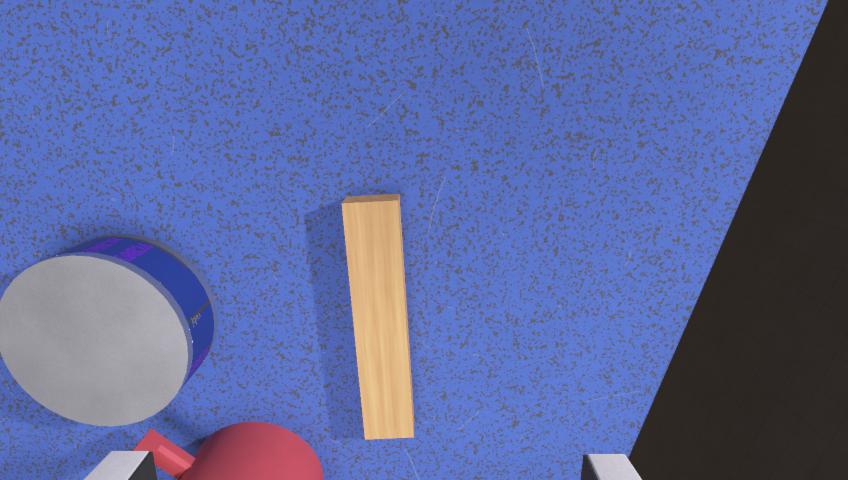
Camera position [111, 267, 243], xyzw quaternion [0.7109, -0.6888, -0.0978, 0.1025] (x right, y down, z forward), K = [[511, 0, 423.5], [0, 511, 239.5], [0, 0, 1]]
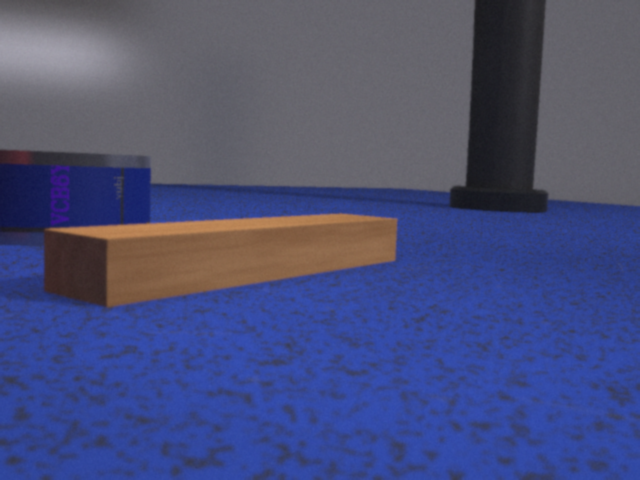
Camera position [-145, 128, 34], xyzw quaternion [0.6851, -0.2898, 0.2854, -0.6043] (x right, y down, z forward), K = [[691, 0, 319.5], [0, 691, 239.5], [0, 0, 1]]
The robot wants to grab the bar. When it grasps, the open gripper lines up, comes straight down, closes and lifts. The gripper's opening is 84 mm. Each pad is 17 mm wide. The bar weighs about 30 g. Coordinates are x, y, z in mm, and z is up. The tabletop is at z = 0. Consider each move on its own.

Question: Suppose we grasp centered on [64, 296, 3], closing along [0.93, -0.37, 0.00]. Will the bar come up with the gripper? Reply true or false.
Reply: false

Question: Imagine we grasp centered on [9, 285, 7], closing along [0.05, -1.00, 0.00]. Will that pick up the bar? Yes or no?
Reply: Yes

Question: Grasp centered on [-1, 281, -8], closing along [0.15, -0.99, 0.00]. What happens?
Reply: A finger hits the table on the way in.

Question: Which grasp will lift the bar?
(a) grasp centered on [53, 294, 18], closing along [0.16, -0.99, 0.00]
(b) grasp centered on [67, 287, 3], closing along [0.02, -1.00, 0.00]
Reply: (b)

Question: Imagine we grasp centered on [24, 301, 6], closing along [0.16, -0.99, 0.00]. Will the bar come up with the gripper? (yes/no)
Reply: yes

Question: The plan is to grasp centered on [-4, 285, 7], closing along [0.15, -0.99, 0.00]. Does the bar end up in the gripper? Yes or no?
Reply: Yes

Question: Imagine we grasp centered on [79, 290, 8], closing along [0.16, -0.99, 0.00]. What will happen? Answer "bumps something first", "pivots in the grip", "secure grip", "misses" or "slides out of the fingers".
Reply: misses

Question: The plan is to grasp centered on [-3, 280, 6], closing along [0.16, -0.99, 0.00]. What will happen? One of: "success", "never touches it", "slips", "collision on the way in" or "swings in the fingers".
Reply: success

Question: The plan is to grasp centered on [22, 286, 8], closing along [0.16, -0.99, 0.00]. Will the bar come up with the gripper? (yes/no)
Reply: yes
